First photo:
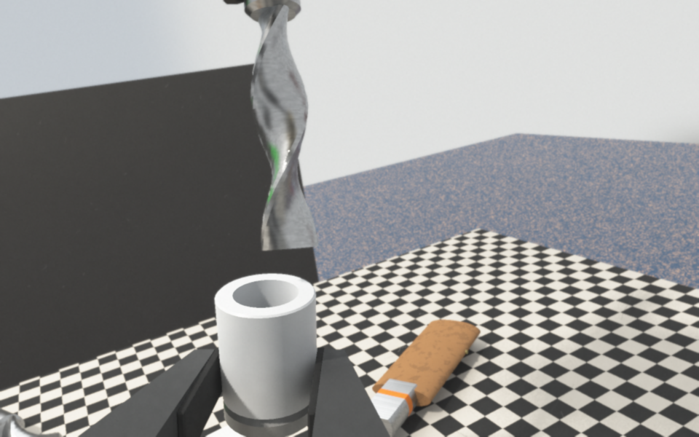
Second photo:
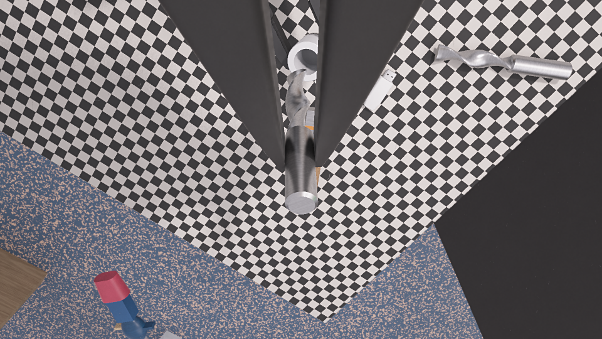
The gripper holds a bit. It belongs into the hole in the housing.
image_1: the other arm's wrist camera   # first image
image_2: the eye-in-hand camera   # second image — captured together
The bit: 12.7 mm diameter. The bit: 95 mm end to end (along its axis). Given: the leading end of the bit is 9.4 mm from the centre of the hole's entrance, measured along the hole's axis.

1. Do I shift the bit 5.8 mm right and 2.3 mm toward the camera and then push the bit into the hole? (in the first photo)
Not yet. That move goes the wrong way. Swing the bit's back end 19.7° toward the camera, pivoting on its leading end. Move the bit 5.8 mm left and 2.3 mm toward the camera. Then guide it straight in.
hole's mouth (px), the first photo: (265, 293)
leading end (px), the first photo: (290, 248)
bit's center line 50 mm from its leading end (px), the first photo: (274, 25)
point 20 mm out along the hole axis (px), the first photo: (261, 206)
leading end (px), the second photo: (296, 75)
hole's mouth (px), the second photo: (306, 62)
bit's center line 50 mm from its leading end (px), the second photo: (299, 131)
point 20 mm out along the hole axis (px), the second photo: (299, 71)
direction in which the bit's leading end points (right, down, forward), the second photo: [-0.03, -0.68, 0.73]
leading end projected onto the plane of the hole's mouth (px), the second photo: (300, 70)
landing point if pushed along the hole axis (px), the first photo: (291, 287)

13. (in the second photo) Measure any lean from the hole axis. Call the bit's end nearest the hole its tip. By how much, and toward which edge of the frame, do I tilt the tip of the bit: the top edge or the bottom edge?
15.6° toward the bottom edge

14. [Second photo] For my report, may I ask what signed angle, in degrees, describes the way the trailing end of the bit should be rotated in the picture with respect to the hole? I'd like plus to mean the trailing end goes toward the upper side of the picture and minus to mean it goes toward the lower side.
+15.6°
